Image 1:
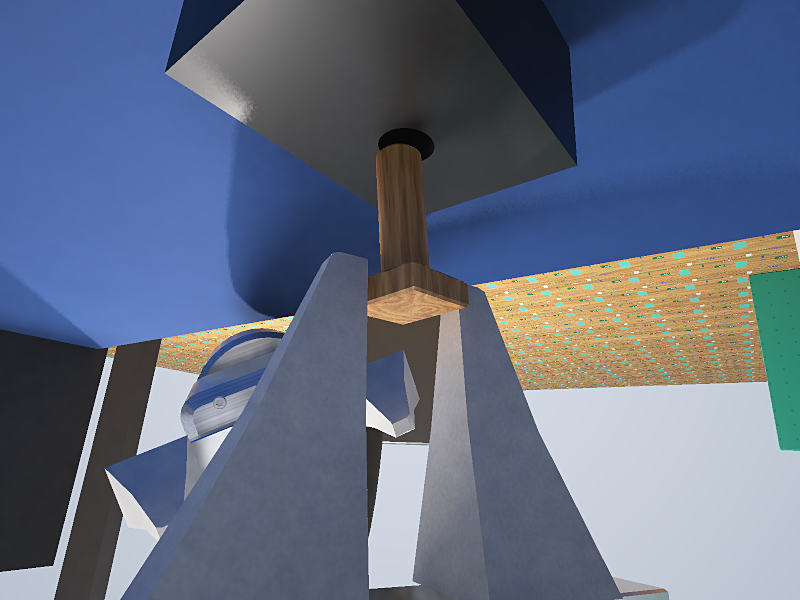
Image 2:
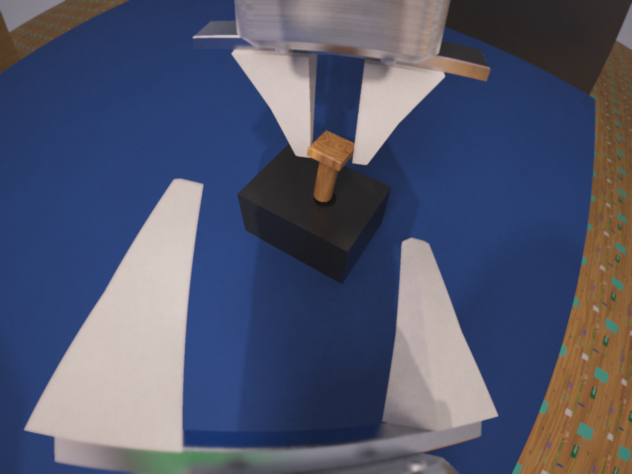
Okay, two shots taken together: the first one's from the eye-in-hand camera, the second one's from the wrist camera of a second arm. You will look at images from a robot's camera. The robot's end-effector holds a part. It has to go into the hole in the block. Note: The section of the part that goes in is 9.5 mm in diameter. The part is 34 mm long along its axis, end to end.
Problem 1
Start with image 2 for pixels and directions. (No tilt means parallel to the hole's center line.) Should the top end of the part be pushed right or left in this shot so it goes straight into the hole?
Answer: Left.
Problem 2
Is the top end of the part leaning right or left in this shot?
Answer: Right.
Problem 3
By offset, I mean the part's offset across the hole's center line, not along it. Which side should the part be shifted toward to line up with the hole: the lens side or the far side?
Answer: the far side
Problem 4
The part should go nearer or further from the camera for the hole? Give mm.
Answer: Further, 0.6 mm.
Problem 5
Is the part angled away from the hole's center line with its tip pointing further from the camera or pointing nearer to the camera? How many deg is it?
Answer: Nearer, 2 degrees
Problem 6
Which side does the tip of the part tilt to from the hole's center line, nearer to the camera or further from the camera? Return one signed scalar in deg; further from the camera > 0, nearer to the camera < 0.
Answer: -2
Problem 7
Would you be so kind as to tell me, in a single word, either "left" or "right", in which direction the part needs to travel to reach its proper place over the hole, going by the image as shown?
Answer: right
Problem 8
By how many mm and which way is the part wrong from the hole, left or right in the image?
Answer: 1.4 mm left
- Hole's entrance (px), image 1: [406, 146]
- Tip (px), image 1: [398, 154]
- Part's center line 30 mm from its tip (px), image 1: [406, 290]
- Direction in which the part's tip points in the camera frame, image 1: [-0.06, -0.95, 0.30]
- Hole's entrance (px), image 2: [325, 198]
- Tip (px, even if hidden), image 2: [322, 196]
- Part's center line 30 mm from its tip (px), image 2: [332, 151]
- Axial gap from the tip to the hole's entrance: 2.1 mm
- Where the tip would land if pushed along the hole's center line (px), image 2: [322, 198]
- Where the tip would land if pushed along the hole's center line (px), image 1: [398, 146]
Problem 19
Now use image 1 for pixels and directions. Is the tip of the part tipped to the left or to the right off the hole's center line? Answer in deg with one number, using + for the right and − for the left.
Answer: -7
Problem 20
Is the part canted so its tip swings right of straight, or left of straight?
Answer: Left
